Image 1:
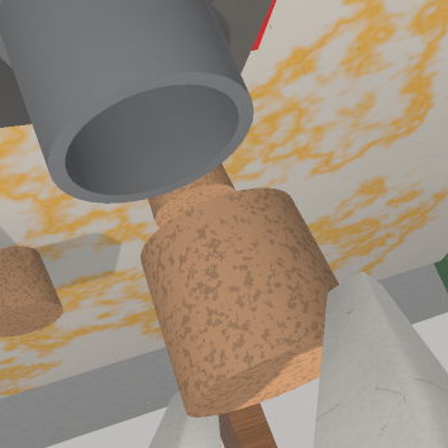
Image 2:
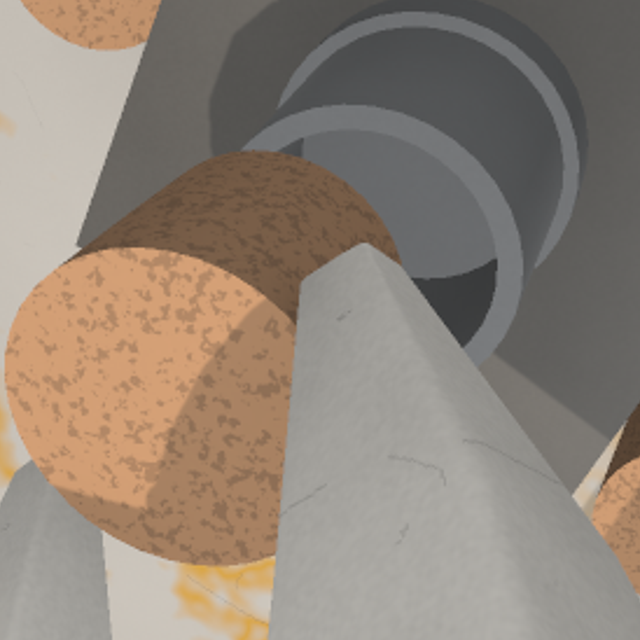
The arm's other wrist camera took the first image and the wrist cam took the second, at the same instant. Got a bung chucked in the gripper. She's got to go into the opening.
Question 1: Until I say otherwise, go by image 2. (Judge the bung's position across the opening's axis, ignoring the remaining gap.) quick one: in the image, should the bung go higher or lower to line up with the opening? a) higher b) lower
b

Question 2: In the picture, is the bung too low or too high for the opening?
It's too high in the picture.

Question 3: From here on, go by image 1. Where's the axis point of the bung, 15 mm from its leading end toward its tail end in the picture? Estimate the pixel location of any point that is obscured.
(247, 305)

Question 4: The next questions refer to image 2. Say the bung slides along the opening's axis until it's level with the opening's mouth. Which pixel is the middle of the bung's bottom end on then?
(320, 213)

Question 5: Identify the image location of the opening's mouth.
(359, 260)

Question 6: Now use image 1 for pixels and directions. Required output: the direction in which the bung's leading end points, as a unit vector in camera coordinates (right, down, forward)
[-0.37, -0.90, 0.23]

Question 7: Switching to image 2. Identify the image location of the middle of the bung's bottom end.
(271, 280)

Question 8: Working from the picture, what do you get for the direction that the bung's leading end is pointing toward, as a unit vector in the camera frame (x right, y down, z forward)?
[0.37, -0.49, 0.78]

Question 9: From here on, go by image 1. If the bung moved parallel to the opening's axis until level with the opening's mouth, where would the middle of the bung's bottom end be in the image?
(184, 150)

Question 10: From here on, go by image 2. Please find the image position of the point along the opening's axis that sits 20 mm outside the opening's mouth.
(311, 336)

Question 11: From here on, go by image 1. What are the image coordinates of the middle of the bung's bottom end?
(218, 234)

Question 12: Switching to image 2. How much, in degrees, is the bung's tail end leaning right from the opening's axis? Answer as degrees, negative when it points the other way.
-1

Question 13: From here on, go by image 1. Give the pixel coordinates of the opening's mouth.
(154, 144)

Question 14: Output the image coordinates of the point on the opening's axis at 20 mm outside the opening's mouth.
(191, 238)

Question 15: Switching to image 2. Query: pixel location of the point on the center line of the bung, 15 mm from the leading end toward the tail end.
(223, 343)

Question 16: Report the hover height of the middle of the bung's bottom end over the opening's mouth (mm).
18.7 mm

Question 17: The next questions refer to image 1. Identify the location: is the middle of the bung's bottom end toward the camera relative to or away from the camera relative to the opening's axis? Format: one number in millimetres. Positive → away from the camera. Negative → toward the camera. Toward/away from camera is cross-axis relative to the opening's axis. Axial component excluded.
5.7

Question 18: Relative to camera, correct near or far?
Near
